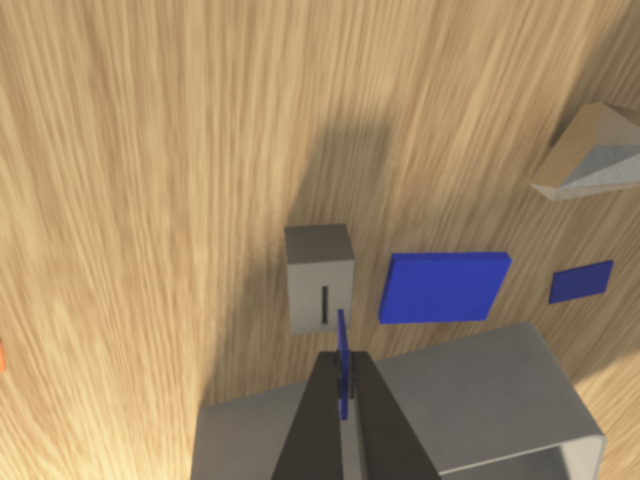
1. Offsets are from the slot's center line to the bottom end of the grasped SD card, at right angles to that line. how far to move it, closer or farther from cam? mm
farther, 14 mm

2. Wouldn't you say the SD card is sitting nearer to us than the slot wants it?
Yes

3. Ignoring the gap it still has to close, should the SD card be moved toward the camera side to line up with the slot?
No

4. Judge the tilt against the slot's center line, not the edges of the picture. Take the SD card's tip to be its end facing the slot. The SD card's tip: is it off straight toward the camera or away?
Away, by 25°.

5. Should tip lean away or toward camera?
toward

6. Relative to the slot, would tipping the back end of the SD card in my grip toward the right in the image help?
Yes

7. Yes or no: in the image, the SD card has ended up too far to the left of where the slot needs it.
No
